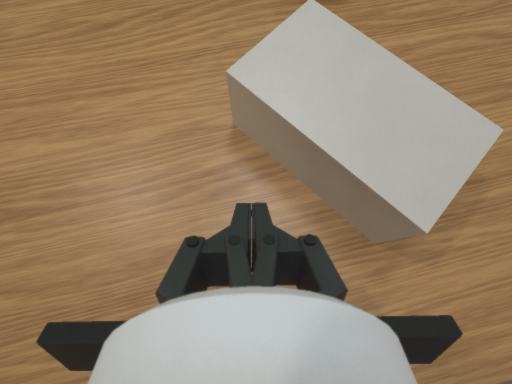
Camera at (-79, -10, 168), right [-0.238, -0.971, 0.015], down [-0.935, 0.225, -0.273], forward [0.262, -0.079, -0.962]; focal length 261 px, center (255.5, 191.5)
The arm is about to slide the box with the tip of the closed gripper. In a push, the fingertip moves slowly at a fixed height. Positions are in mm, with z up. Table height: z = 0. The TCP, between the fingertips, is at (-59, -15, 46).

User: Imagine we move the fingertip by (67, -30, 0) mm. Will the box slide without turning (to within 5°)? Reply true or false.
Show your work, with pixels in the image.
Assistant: The push goes from (251, 220) to (275, 89).
In the image, it goes mostly up.
The center of mass is at (343, 125). Projected to the push's height, it's at (356, 106).
The push's line passes left of the center of mass.
Pushing up, left of the center of mass, turns it clockwise.
Answer: false

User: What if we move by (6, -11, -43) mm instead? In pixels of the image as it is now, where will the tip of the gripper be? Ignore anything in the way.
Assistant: (265, 218)
